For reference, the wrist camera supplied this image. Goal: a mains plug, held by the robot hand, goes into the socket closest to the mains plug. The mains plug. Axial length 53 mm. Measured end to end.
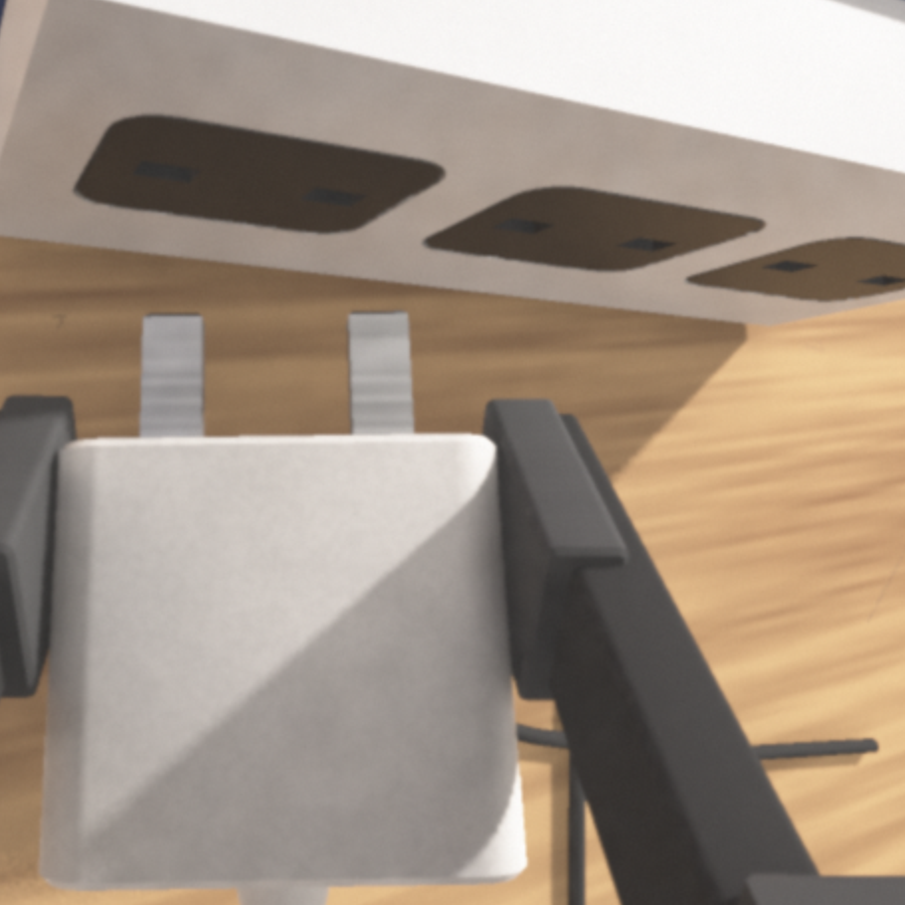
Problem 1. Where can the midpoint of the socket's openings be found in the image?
(253, 185)
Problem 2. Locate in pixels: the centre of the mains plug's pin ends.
(275, 316)
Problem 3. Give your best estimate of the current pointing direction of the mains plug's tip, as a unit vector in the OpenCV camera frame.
[-0.01, -0.97, 0.26]
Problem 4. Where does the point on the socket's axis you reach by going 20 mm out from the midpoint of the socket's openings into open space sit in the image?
(249, 344)
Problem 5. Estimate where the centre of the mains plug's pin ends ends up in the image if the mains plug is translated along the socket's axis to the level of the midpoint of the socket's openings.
(278, 152)
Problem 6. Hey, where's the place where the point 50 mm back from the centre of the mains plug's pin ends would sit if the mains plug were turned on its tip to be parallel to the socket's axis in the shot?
(267, 802)
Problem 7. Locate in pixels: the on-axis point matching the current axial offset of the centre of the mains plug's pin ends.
(249, 334)
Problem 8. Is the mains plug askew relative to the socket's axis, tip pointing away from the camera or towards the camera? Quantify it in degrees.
away, 6°
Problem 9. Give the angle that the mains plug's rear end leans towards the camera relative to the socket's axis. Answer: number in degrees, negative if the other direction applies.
+6
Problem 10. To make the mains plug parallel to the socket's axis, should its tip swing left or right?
right
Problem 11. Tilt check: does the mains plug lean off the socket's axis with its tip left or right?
left
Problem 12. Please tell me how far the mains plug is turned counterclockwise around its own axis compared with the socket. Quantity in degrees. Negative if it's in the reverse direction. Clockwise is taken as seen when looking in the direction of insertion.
+22
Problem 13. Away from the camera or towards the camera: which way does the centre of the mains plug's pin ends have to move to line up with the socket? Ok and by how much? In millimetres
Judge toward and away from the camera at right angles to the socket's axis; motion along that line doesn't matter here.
away, 11.0 mm
